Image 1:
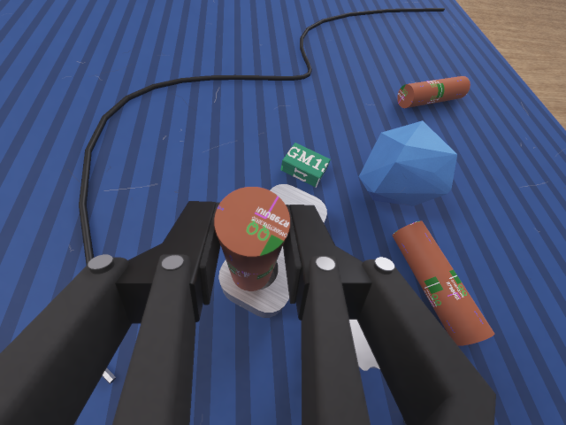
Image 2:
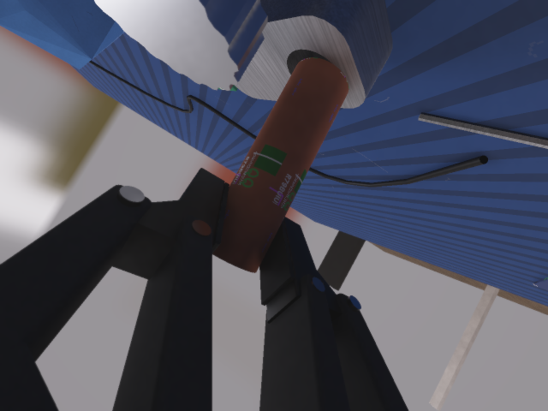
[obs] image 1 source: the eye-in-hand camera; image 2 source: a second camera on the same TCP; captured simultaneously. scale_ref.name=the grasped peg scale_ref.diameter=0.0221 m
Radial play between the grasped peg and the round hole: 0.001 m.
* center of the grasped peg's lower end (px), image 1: (251, 270)
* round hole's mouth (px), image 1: (256, 268)
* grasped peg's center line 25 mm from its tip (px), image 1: (251, 259)
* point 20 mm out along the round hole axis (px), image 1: (258, 256)
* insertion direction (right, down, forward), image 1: [-0.12, 0.48, 0.87]
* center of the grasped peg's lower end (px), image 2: (321, 82)
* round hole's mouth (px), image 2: (314, 75)
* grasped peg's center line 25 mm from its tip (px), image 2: (291, 137)
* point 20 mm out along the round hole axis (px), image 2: (288, 120)
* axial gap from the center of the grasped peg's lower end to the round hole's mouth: 1.1 mm
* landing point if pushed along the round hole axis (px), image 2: (322, 79)
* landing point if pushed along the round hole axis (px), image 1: (251, 271)
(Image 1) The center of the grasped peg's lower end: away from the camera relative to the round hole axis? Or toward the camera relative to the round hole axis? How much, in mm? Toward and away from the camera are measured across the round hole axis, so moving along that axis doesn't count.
1.9 mm toward
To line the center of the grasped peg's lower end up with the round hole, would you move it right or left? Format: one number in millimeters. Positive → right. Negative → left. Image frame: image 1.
2.9
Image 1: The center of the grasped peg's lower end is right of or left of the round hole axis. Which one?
left
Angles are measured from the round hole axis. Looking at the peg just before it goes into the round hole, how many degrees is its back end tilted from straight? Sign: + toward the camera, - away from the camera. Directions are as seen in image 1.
+5°
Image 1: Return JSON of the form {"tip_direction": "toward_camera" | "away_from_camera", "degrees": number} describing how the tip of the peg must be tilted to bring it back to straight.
{"tip_direction": "toward_camera", "degrees": 5}
